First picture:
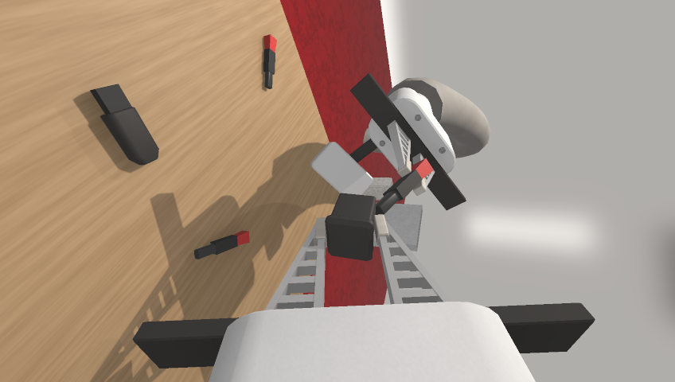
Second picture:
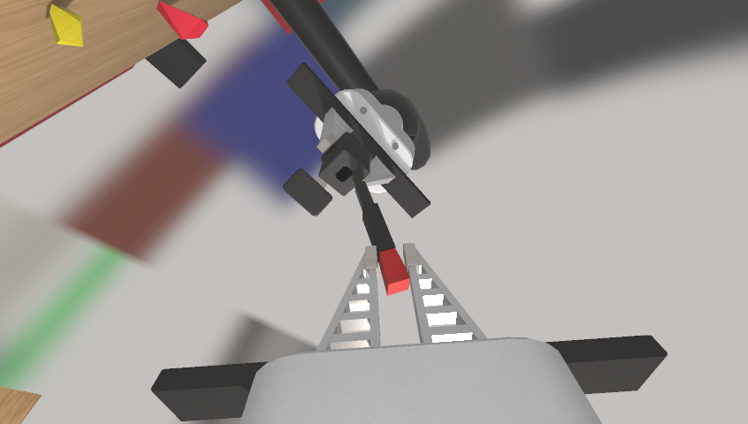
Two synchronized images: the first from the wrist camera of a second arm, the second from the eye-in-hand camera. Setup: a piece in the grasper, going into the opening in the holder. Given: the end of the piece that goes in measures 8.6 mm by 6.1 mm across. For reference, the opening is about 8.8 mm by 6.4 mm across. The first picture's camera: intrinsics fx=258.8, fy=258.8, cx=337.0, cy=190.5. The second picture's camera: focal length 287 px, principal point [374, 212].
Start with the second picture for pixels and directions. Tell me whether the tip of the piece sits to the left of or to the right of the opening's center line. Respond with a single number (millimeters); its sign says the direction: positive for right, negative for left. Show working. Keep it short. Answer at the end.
Tip at [360, 186], opening at [344, 174]
Gap along the axis ≈ 3.4 mm
Pushed straight in, it lands at [360, 183]
Its miss has a component of 17.1 px right
Scale that way ≈ 1.87 px/mm
Offset = 17.1 / 1.87 = 9.1 mm
So: 9.1
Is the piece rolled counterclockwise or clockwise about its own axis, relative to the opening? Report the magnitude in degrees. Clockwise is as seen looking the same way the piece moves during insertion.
Counterclockwise, 48 degrees
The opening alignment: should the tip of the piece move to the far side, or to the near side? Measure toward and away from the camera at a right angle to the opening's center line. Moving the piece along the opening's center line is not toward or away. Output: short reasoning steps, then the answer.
Tip at [360, 186], opening at [344, 174]
Gap along the axis ≈ 3.4 mm
Pushed straight in, it lands at [360, 183]
Its miss has a component of 7.0 px to the far side
Scale that way ≈ 1.66 px/mm
Offset = 7.0 / 1.66 = 4.2 mm
So: Near side
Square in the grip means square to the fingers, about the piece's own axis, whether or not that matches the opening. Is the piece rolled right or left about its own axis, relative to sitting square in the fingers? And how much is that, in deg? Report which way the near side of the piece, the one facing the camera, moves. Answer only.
Right, 4 degrees
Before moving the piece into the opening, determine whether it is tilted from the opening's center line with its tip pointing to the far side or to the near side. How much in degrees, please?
Near side, 16 degrees
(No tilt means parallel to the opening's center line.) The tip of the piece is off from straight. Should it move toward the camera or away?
away
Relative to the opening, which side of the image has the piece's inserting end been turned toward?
Left
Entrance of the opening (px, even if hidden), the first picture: [357, 210]
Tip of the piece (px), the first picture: [376, 212]
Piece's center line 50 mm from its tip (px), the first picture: [417, 173]
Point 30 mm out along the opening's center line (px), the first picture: [366, 181]
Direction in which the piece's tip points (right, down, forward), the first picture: [-0.63, 0.46, -0.63]
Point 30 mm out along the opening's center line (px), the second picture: [338, 205]
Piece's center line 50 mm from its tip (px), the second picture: [391, 268]
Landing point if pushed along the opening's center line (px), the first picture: [376, 216]
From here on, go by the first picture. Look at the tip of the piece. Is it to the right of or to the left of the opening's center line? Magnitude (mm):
Right, 10.1 mm
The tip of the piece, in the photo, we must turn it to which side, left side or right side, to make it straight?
right
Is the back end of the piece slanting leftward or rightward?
It slants rightward.
